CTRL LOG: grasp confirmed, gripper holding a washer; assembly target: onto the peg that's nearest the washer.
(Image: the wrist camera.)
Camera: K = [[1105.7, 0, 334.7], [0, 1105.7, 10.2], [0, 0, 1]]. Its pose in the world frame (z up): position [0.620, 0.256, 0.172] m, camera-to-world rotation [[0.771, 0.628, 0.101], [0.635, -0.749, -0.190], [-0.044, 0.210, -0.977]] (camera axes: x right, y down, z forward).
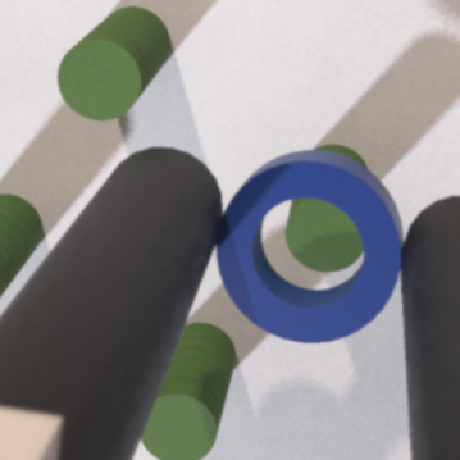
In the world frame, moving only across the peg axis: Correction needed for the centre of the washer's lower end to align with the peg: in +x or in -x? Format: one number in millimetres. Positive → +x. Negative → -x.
4
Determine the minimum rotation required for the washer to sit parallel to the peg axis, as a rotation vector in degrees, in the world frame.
[3, 7, 0]
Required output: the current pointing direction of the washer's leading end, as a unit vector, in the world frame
[0.13, -0.05, -0.99]
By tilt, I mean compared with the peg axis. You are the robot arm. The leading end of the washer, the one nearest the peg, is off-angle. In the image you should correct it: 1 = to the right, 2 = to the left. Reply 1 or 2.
2
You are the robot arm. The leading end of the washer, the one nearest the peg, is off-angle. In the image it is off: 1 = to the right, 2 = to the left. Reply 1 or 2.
1
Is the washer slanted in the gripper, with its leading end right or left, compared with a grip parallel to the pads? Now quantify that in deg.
right, 5°
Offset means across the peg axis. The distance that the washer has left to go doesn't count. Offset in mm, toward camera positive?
4 mm
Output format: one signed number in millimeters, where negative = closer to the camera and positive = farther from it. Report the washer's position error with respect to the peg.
-4
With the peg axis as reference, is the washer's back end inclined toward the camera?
yes
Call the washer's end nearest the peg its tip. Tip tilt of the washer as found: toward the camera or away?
As found, the tip is tilted 6° away from the camera.
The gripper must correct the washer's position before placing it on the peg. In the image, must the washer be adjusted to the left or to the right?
To the right
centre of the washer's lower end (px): (314, 237)
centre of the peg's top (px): (326, 234)
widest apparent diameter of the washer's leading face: 179 px
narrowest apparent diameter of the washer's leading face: 171 px
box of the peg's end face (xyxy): [285, 195, 367, 272]
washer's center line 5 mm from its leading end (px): (308, 250)
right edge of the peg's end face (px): (367, 240)
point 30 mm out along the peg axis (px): (311, 352)
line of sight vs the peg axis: 24°
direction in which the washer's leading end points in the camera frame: [0.11, -0.09, 0.99]
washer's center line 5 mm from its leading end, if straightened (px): (311, 255)
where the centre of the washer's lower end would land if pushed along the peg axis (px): (320, 200)
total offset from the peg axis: 5 mm
